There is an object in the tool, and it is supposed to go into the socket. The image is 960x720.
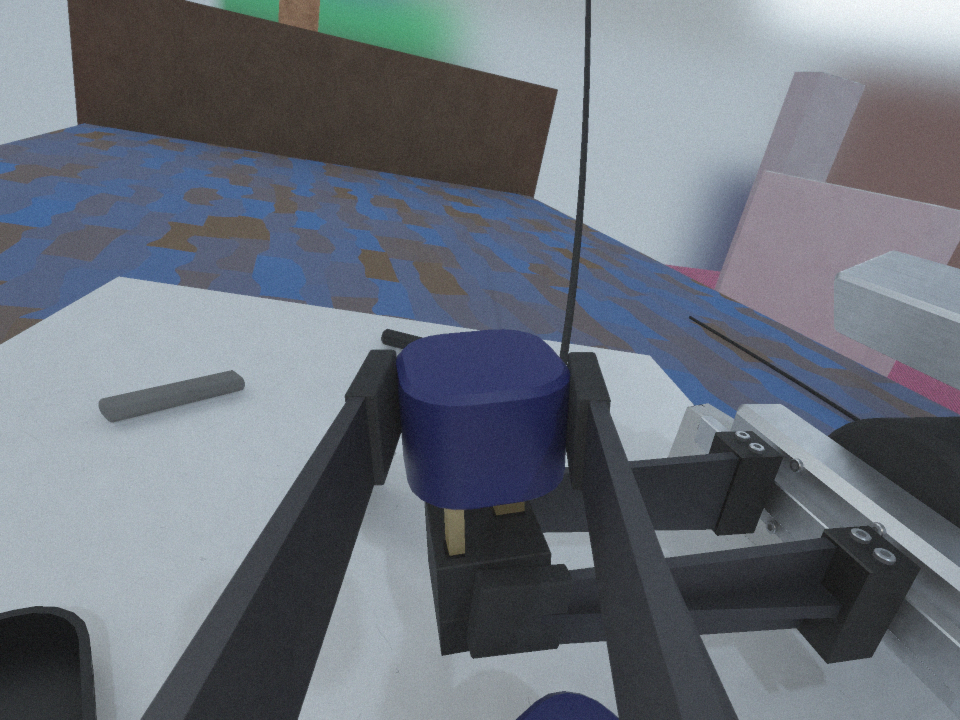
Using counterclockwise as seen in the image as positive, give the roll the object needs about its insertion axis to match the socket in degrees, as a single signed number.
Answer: -2

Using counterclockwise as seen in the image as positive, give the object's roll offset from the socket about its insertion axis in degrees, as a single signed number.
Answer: 2

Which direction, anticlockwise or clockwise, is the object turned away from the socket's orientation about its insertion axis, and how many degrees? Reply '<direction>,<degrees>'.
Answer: anticlockwise,2
